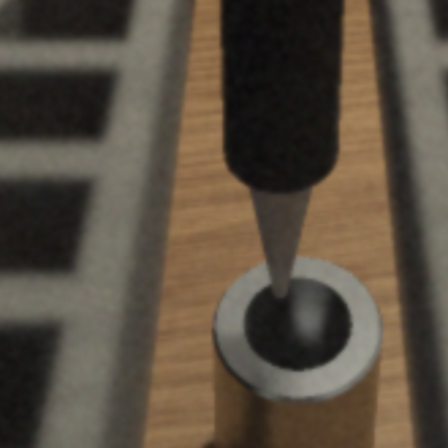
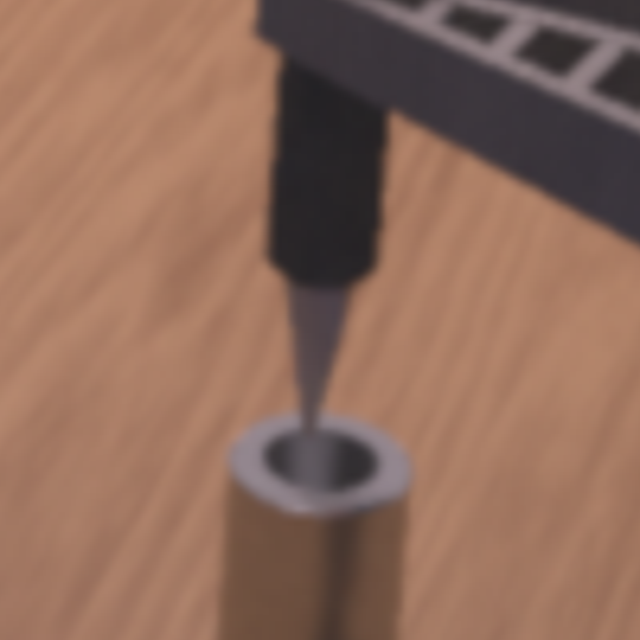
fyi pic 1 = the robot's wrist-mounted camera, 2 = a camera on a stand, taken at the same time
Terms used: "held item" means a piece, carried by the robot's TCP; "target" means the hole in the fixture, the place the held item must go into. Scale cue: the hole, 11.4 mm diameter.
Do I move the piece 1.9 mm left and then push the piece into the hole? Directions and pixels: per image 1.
No. That move goes the wrong way. Move the piece 1.9 mm right. Then push it straight in.

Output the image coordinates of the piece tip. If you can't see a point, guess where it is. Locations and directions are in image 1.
[280, 292]

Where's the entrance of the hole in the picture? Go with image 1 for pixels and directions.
[297, 322]

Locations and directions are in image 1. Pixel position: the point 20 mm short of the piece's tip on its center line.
[281, 144]

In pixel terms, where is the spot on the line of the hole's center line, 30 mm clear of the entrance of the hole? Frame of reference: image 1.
[304, 97]

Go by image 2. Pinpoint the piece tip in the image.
[308, 433]

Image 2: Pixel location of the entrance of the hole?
[320, 459]

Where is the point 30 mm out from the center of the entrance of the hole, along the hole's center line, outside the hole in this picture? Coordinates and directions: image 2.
[342, 184]

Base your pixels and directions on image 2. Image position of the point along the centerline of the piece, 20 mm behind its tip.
[322, 250]

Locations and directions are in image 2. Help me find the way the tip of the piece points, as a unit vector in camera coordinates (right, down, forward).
[-0.04, 0.94, 0.34]

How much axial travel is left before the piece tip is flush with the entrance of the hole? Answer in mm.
3.7 mm

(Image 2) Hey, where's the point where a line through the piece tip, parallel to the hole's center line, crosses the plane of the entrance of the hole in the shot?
[306, 466]

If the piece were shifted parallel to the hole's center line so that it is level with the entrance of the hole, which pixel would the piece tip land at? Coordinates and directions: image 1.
[279, 316]
